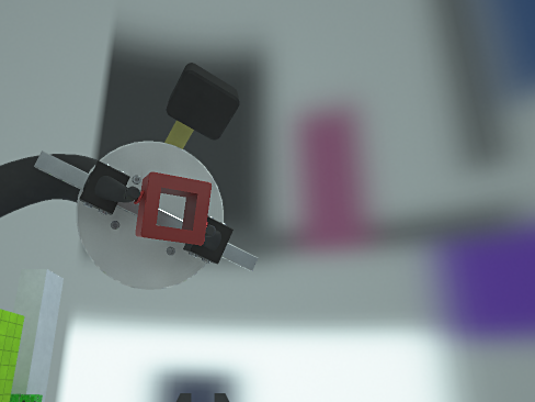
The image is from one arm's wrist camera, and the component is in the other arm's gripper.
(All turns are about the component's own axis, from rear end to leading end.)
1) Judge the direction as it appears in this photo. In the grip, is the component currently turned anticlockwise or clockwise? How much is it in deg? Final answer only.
Anticlockwise, 17°
